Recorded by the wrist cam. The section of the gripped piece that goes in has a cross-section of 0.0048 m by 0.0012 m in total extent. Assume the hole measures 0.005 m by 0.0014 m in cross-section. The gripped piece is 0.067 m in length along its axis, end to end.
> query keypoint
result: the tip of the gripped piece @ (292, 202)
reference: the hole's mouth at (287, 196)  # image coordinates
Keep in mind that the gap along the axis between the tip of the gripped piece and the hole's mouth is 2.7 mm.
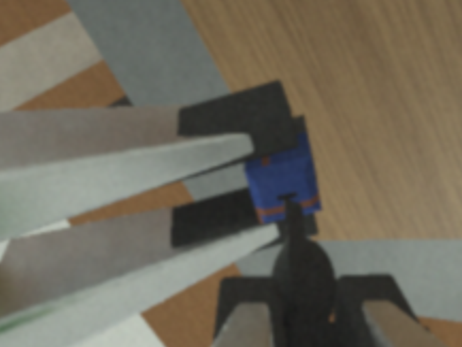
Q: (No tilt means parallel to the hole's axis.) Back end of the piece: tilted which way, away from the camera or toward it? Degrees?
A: Away from the camera, 4°
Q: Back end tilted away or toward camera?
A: away
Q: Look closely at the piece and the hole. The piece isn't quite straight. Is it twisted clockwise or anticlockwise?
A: clockwise
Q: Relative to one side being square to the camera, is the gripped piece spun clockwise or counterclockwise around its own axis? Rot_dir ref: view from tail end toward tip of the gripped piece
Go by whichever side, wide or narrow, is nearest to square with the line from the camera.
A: Clockwise
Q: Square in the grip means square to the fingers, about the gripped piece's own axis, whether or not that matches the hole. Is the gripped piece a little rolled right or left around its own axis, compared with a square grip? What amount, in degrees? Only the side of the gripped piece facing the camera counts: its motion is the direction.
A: Can't tell exactly from this view: somewhere between 3 degrees right and 32 degrees right. A closer look or another angle would help.
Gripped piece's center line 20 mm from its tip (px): (299, 261)
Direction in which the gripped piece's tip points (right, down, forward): [-0.05, -0.73, 0.69]
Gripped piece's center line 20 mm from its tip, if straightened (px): (297, 256)
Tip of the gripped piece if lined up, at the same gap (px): (287, 202)
